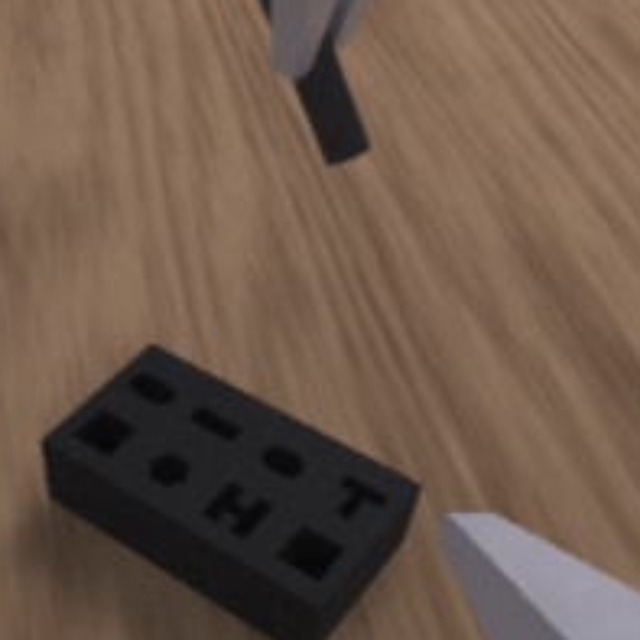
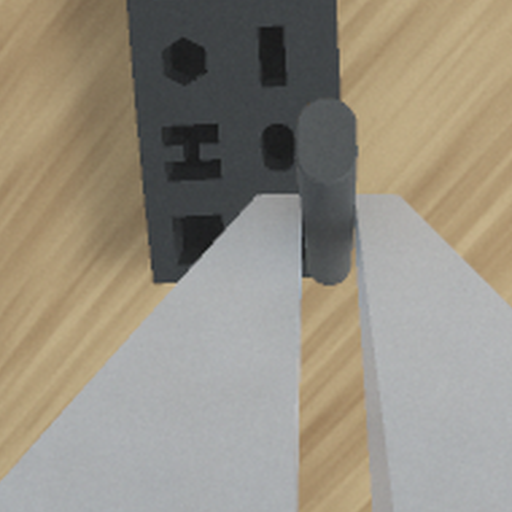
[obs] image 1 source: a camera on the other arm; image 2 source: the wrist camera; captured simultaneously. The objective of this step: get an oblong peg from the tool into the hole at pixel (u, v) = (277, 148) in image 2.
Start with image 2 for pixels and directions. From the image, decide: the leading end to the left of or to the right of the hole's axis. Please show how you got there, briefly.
Leading end at x=329, y=253, hole at x=277, y=148
Gap along the axis ≈ 91.2 mm
Pushed straight in, it lands at x=322, y=141
Its miss has a component of 45.0 px to the right
Scale that way ≈ 3.85 px/mm
Offset = 45.0 / 3.85 = 11.7 mm
Answer: right
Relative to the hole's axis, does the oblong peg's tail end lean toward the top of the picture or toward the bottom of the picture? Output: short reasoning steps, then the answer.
Leading end at x=329, y=253
30 mm back along its center line: x=327, y=193
If it were straight, that would be at x=333, y=323
The difference has a component of 117.9 px toward the top of the picture
At about 6.88 px/mm, that's 117.9 / 6.88 = 17.1 mm
Its tail end leans asin(17.1 / 30) = 35° that way, so its leading end points toward the bottom of the picture
Answer: up
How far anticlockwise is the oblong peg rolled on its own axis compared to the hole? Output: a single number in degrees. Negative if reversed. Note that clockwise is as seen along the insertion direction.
-3
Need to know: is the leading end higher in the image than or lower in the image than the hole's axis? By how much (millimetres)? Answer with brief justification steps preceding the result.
Leading end at x=329, y=253, hole at x=277, y=148
Gap along the axis ≈ 91.2 mm
Pushed straight in, it lands at x=322, y=141
Its miss has a component of 6.9 px toward the top of the picture
Scale that way ≈ 3.77 px/mm
Offset = 6.9 / 3.77 = 1.8 mm
Answer: 1.8 mm higher
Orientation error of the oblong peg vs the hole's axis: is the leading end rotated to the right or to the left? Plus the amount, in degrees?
1° right
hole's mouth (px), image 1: x=282, y=461
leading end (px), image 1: x=348, y=156
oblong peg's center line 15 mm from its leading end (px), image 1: x=322, y=91
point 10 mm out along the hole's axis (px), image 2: x=276, y=156
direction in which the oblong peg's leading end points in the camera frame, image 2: [0.02, 0.33, 0.94]
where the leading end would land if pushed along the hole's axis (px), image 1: x=301, y=435
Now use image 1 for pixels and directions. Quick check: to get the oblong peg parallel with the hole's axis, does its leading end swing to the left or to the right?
left
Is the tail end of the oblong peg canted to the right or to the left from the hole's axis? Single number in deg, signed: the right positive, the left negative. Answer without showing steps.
-31
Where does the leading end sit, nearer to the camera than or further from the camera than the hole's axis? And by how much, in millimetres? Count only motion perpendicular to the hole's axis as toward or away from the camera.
11.1 mm further
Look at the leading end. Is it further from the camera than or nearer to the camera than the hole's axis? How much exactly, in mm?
11.1 mm further
